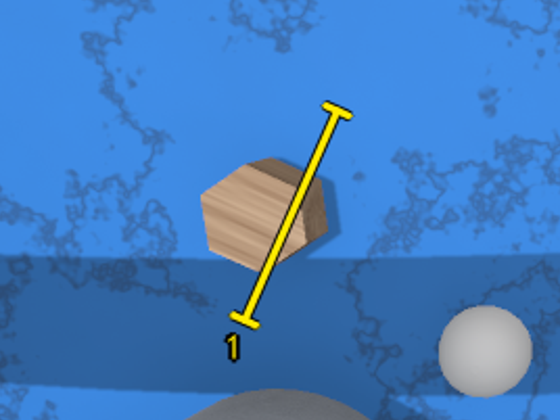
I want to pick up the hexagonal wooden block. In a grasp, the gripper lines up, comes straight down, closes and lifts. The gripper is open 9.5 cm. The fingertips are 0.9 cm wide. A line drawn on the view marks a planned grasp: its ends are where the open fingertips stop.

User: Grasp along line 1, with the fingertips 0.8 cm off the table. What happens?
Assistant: It's held firmly, and lifts cleanly.
